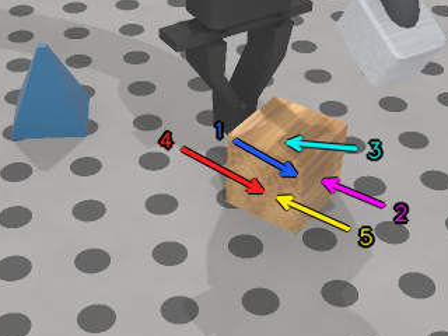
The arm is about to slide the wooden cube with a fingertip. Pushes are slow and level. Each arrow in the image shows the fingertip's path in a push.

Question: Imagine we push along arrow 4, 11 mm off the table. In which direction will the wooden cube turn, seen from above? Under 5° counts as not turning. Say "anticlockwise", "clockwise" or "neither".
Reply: anticlockwise
